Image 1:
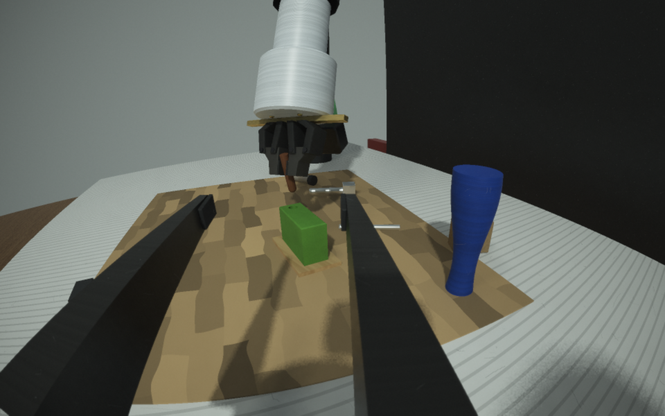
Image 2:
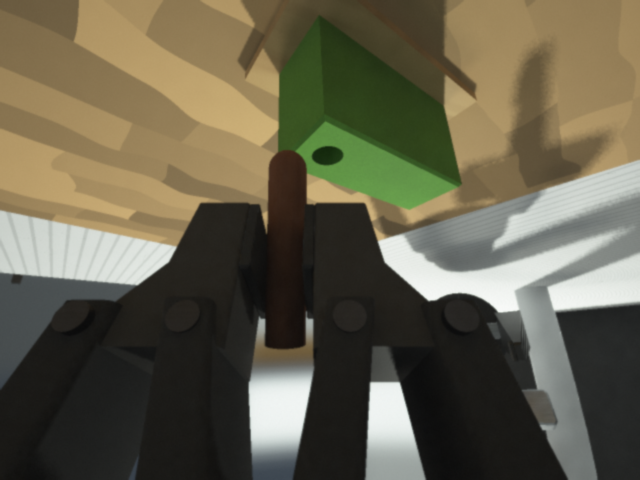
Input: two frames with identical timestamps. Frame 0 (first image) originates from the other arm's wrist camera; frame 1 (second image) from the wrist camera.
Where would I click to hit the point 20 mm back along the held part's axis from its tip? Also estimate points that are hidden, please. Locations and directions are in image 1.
[288, 174]
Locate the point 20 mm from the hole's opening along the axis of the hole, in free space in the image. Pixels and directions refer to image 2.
[330, 219]
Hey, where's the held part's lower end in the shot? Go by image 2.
[288, 151]
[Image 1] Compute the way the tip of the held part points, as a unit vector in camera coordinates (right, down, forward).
[0.16, 0.84, 0.52]
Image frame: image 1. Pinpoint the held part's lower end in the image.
[293, 191]
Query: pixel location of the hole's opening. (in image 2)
[327, 156]
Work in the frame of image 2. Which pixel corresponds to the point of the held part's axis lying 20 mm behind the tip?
[286, 239]
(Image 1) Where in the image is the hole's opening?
[293, 207]
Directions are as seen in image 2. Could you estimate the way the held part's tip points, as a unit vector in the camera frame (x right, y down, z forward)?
[0.00, -0.99, 0.13]
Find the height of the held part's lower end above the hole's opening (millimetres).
10.0
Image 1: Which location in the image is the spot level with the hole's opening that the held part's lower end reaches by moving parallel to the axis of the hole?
[294, 200]
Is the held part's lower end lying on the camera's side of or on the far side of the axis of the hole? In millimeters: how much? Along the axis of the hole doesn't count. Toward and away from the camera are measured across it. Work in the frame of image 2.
15.7 mm to the camera's side
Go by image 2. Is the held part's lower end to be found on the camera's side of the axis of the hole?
Yes
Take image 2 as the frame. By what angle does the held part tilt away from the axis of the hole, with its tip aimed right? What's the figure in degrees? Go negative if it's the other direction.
2
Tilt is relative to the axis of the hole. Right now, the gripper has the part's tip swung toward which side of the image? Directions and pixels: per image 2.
Right
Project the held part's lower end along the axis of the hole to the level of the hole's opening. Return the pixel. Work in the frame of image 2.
[288, 116]
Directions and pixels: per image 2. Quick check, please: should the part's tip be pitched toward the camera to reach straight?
No
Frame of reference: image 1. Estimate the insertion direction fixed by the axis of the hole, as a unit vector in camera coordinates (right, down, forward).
[0.03, 0.93, 0.36]
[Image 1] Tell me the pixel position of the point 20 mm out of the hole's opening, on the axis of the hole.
[291, 187]
